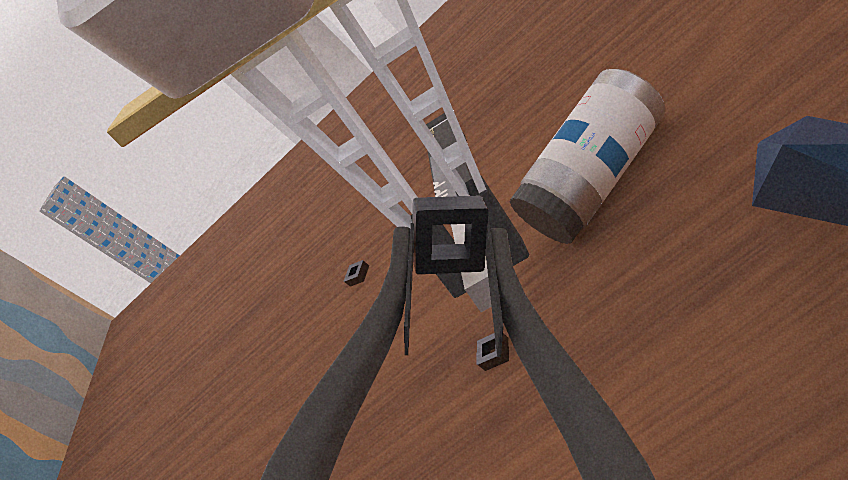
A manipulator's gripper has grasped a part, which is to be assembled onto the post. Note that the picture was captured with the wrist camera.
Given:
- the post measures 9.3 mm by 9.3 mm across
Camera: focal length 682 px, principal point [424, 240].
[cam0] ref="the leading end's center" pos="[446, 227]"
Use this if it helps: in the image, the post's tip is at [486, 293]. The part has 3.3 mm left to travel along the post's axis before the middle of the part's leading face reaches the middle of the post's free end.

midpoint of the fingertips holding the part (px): [449, 236]
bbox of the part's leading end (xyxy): [411, 195, 482, 259]
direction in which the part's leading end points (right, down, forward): [-0.12, -0.45, 0.88]
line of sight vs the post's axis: 32 degrees
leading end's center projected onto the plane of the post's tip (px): [445, 222]

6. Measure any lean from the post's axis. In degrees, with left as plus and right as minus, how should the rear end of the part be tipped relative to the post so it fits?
+4°

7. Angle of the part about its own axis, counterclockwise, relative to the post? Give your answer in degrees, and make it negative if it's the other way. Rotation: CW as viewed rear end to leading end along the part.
-33

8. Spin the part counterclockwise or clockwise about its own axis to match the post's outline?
counterclockwise

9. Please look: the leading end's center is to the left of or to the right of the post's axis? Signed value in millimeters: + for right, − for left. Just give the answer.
-6.7

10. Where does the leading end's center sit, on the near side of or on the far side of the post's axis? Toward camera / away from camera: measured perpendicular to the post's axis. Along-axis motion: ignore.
near side

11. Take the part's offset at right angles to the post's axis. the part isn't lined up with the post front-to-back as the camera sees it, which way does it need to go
back, away from the camera

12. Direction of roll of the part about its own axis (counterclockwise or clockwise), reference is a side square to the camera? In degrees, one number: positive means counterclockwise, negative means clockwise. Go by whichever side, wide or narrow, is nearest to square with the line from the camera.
-19
